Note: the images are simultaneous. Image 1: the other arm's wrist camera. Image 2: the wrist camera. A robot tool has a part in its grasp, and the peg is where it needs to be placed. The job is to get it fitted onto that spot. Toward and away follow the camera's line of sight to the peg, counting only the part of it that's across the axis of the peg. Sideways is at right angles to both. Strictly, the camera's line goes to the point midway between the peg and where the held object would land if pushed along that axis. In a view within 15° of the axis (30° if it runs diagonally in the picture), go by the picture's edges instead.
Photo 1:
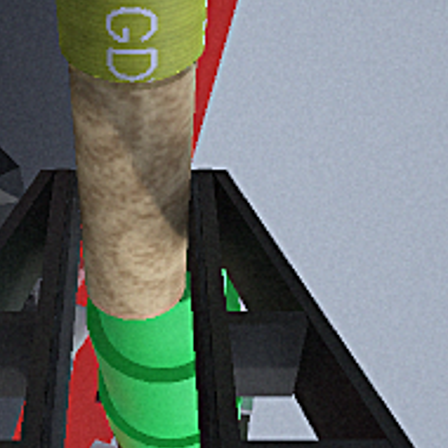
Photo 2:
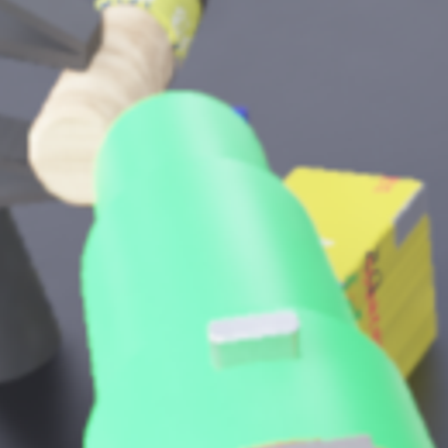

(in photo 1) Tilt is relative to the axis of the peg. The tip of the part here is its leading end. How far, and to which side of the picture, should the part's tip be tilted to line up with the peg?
4° to the right

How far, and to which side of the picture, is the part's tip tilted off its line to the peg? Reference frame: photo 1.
4° to the left

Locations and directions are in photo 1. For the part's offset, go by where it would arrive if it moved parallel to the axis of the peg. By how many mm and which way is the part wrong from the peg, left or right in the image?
3 mm right

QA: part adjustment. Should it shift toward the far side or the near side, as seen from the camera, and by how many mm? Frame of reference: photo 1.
Near side, 15 mm

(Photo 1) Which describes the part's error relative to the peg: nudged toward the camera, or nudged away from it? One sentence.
It's nudged away from the camera.

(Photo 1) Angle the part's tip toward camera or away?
away

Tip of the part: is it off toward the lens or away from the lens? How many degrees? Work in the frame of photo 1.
Toward the lens, 16°

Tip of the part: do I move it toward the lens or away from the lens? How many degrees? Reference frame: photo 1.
Away from the lens, 16°
